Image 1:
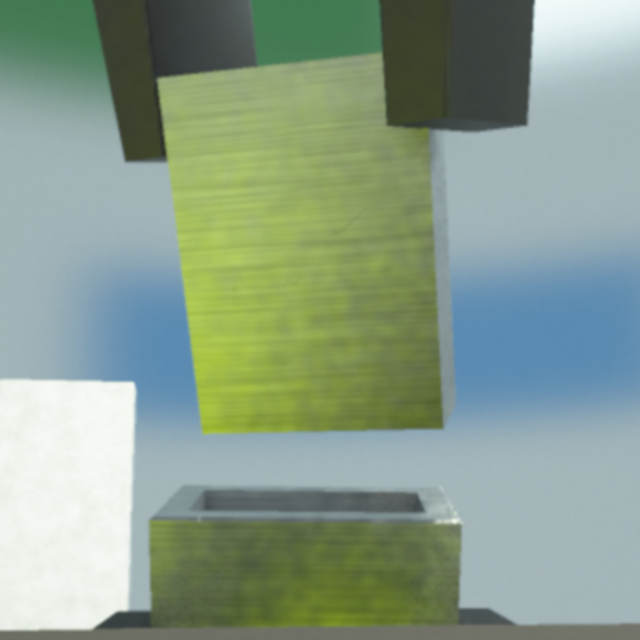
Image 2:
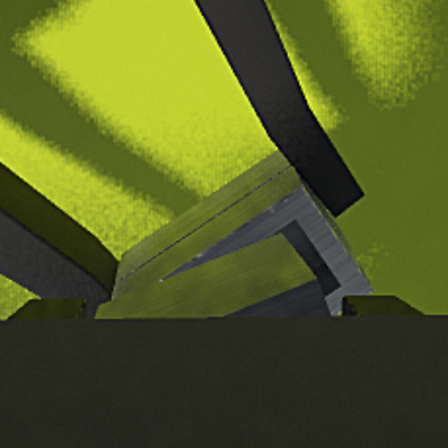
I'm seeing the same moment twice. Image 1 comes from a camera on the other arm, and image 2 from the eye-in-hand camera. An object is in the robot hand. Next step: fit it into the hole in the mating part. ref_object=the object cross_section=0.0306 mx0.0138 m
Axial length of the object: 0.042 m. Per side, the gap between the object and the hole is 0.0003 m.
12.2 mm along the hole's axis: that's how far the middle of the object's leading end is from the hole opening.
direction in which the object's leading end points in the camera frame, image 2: [-0.10, 0.00, 1.00]
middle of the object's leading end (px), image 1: (332, 418)
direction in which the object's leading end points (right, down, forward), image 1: [0.07, 0.96, 0.27]
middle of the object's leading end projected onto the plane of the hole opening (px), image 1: (331, 510)
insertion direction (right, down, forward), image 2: [-0.09, -0.15, 0.99]
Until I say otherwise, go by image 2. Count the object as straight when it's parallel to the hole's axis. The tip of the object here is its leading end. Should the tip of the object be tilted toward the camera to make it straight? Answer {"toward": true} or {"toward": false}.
{"toward": true}
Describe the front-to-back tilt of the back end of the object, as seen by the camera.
Leaning toward the camera
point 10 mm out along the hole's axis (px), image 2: (245, 324)
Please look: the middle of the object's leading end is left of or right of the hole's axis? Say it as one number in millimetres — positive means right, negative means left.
-5.9
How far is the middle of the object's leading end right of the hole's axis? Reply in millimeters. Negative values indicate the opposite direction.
-5.9
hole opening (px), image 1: (309, 500)
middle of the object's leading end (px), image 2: (206, 309)
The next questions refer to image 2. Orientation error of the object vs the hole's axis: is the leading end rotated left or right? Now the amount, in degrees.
1° left
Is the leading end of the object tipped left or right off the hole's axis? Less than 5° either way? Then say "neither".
neither
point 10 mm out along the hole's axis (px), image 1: (309, 429)
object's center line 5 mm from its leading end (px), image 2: (207, 315)
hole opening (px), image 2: (242, 303)
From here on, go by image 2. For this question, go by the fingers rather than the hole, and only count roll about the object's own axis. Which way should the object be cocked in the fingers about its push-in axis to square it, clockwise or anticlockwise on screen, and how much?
clockwise, 21°
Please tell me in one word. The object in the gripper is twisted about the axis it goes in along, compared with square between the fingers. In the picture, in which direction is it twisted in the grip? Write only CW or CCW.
CCW
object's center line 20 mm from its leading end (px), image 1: (319, 261)
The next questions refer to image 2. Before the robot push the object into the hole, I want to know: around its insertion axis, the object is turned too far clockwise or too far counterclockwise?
Too far clockwise
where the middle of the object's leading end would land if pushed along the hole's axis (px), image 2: (205, 284)
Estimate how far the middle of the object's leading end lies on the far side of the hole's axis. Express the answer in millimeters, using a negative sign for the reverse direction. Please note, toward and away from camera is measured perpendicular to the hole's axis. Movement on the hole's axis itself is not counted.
-4.2
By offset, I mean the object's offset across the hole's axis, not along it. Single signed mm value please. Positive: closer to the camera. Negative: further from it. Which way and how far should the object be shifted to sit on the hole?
-4.2
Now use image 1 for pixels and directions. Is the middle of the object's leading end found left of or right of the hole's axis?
right
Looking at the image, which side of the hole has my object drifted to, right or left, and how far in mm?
Right, 3.0 mm
